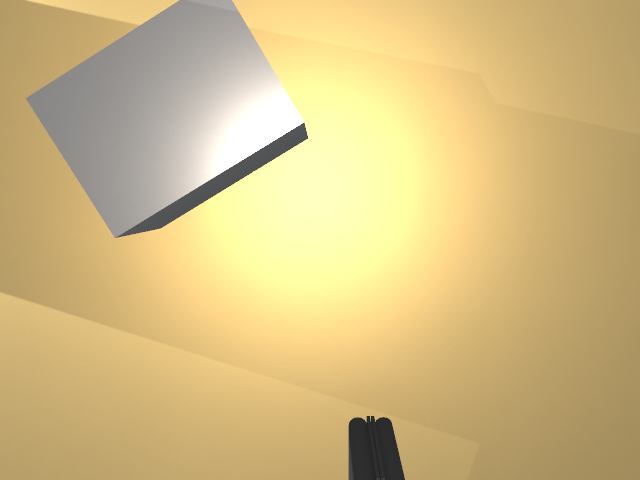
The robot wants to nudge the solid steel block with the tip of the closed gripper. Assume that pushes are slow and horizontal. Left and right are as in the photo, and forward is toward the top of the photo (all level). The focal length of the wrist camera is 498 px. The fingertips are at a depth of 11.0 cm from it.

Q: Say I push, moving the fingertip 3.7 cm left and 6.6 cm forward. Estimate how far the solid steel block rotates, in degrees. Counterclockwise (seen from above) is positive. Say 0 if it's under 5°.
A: 0
